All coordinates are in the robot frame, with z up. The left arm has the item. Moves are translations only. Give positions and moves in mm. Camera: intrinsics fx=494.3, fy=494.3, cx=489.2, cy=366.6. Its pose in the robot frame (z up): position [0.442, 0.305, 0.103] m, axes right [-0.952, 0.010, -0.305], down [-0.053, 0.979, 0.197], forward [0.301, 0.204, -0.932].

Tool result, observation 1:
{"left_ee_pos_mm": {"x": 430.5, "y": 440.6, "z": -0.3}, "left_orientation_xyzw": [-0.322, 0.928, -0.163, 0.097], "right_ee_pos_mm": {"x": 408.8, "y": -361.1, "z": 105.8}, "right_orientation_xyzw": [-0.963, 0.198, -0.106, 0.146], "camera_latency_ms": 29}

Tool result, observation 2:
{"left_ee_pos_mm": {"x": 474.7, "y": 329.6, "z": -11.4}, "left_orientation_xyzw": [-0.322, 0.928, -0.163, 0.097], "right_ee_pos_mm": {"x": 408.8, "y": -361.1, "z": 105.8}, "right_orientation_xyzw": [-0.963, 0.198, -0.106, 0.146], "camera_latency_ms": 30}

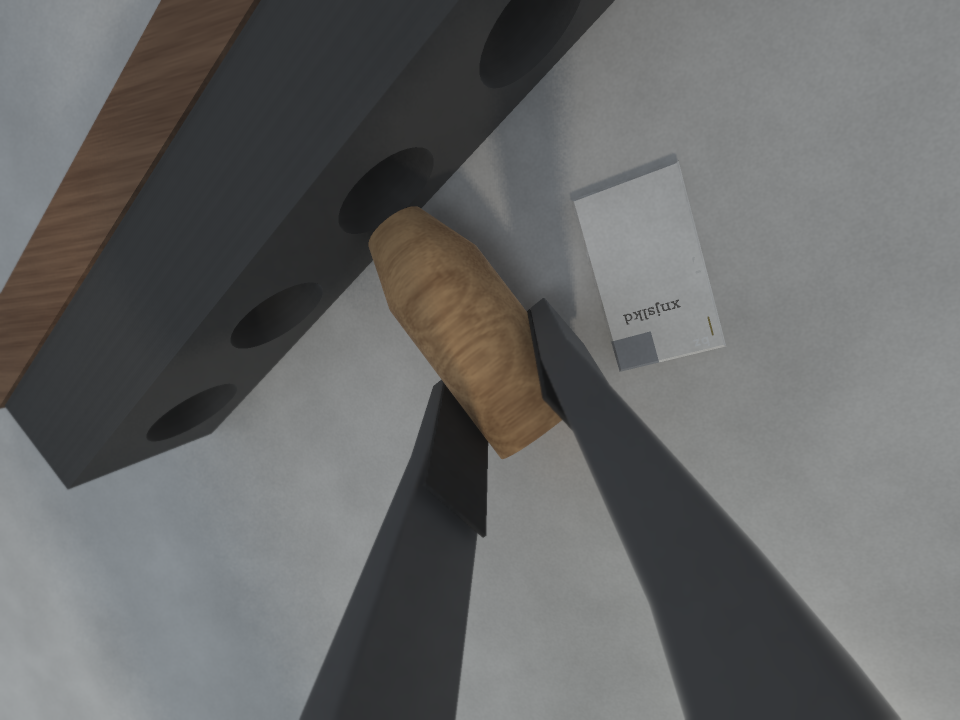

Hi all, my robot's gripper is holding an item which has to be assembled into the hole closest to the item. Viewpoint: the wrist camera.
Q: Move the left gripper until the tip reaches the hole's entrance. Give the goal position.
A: {"x": 472.2, "y": 322.4, "z": -3.9}

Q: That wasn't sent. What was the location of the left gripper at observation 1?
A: {"x": 430.5, "y": 440.6, "z": -0.3}

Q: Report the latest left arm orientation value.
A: [-0.322, 0.928, -0.163, 0.097]
